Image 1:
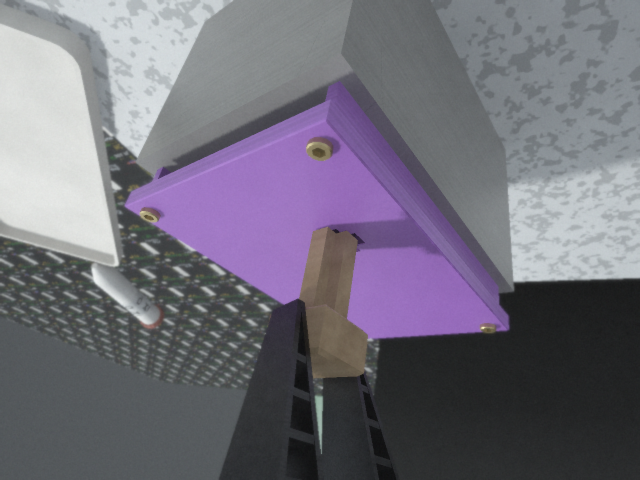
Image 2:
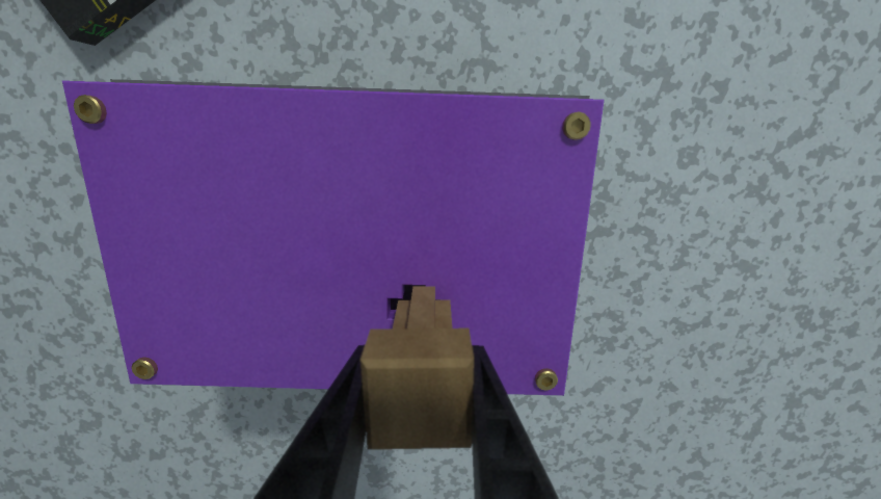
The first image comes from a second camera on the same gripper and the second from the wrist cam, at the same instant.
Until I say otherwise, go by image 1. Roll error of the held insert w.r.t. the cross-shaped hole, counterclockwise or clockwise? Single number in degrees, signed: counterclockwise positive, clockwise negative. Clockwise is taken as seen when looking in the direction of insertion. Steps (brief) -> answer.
Across its tip, its midline runs from (318, 243) to (351, 234)
Matched to the cross-shaped hole, that would run from (317, 243) to (351, 234)
So it's rolled about 2° counterclockwise
So: 2
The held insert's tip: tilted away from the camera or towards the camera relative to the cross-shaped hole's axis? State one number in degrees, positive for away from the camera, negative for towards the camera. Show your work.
Tip at (334, 239)
30 mm back along its center line: (316, 344)
If it were straight, that would be at (315, 345)
The difference has a component of 1.3 px towards the camera
At about 1.21 px/mm, that's 1.3 / 1.21 = 1.1 mm
Its back end leans asin(1.1 / 30) = 2° that way, so its tip points away from the camera
So: 2
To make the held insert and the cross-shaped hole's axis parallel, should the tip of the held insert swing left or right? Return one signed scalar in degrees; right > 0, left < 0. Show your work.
Tip at (334, 239)
30 mm back along its center line: (316, 344)
If it were straight, that would be at (315, 345)
The difference has a component of 0.4 px right
At about 4.17 px/mm, that's 0.4 / 4.17 = 0.1 mm
Its back end leans asin(0.1 / 30) = 0° that way
So: 0
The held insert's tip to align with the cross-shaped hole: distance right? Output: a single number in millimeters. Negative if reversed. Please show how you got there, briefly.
Tip at (334, 239), cross-shaped hole at (340, 242)
Gap along the axis ≈ 0.4 mm
Pushed straight in, it lands at (334, 238)
Its miss has a component of 7.2 px left
Scale that way ≈ 3.61 px/mm
Offset = 7.2 / 3.61 = 2.0 mm
So: 2.0
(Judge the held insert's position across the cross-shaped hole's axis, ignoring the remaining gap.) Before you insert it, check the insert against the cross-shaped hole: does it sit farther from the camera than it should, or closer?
Closer
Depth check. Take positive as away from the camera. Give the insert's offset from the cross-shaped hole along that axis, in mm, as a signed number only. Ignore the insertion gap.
-1.9
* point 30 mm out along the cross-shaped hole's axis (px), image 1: (323, 347)
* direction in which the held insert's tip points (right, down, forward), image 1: [0.16, -0.83, 0.53]
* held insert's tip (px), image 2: (424, 309)
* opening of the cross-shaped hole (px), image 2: (413, 309)
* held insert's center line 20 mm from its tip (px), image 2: (421, 355)
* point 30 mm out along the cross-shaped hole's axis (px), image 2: (399, 383)
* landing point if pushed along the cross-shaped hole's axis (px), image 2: (424, 308)
